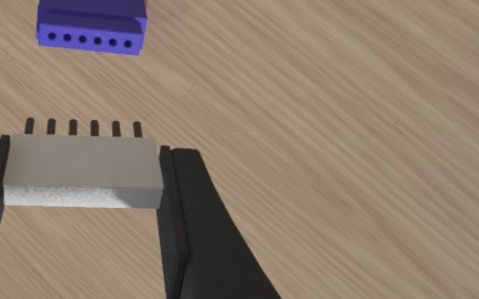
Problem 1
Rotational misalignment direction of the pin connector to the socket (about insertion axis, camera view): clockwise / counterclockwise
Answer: counterclockwise
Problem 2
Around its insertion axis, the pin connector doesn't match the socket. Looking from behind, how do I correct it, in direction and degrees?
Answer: Clockwise by 2°
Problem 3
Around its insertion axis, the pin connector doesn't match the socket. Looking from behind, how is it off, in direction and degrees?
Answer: Counter-clockwise by 2°
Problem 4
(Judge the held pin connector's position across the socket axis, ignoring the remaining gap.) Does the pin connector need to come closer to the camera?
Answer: No.
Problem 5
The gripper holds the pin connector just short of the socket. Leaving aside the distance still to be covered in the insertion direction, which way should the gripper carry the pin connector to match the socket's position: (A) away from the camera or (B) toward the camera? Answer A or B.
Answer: A
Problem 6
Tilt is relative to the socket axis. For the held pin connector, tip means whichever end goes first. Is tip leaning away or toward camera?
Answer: toward
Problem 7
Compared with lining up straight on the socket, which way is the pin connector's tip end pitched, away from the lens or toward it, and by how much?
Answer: Toward the lens, 4°
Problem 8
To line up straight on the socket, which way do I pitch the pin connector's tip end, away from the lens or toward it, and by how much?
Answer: Away from the lens, 4°
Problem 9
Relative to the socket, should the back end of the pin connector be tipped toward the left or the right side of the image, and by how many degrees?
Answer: Toward the left side, 3 degrees
